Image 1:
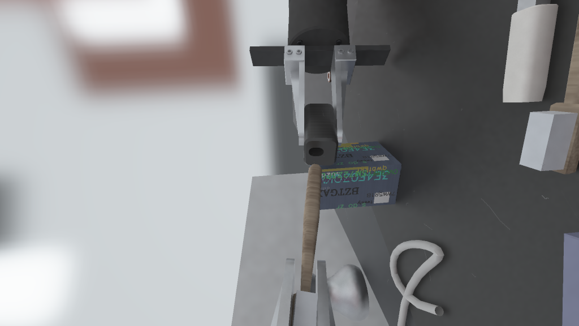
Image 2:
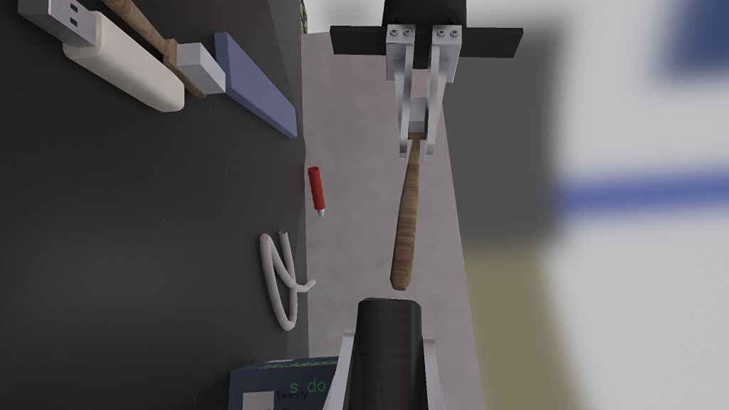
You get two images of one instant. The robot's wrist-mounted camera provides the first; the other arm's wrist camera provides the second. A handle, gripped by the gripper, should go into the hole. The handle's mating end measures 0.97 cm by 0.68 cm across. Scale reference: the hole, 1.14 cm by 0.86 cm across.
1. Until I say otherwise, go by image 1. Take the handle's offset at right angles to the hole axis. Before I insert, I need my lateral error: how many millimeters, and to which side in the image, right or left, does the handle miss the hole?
0.9 mm, left
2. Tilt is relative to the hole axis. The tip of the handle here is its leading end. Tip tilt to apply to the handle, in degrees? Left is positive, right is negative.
+5°
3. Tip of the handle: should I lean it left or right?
Left.
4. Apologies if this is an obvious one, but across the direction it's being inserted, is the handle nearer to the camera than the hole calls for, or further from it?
further
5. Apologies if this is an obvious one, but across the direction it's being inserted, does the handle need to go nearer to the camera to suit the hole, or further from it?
nearer
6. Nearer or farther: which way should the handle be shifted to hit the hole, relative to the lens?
Nearer
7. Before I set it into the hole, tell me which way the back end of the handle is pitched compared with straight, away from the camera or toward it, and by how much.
Toward the camera by 4°
